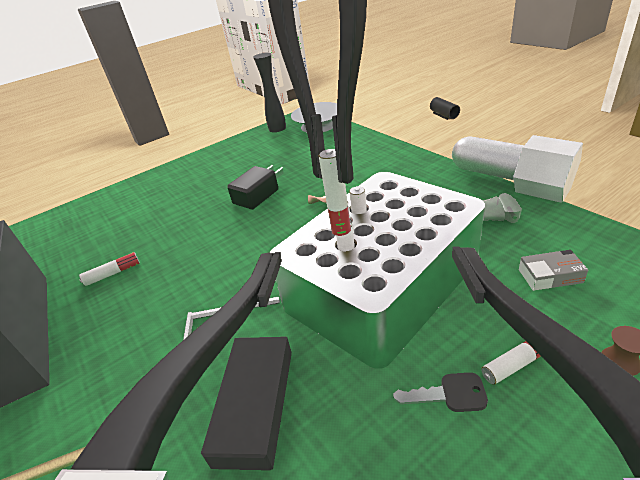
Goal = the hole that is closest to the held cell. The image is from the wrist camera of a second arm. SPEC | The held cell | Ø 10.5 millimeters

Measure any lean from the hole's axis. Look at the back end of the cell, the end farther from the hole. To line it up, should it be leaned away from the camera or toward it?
Toward it

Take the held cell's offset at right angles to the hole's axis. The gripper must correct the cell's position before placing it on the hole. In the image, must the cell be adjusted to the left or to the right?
To the right
